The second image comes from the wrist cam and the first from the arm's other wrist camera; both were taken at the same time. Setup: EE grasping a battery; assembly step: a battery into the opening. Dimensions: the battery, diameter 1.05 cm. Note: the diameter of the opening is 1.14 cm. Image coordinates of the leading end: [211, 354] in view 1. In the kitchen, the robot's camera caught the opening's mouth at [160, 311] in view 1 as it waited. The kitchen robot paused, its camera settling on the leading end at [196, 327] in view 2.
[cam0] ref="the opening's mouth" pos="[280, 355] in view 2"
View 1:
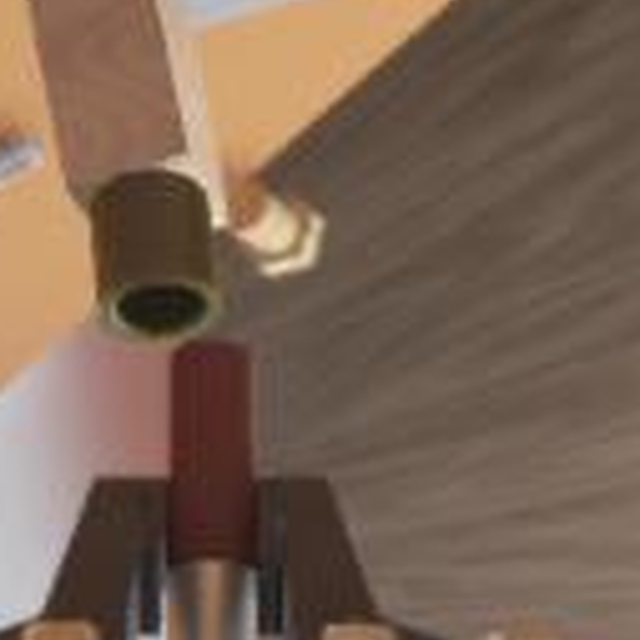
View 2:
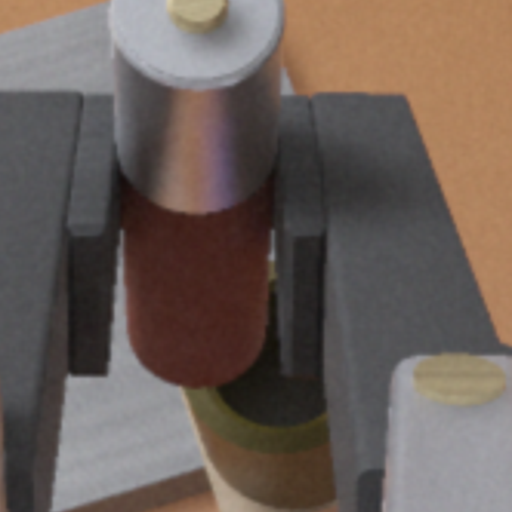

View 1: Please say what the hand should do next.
Tilt the battery's back end 6 deg right and 5 deg toward the camera, pivoting on its leading end. Move the battery 5.9 mm left. Then push it straight in.
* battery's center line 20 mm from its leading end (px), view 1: [210, 506]
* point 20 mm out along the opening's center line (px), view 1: [174, 452]
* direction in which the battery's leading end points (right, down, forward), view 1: [0.00, -0.95, 0.30]
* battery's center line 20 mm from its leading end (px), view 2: [196, 202]
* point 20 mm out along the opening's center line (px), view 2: [259, 262]
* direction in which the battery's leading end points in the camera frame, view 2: [-0.01, 0.50, 0.86]
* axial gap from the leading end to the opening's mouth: 6.9 mm
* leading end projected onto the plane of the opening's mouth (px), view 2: [205, 357]
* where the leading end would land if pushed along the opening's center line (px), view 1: [206, 307]
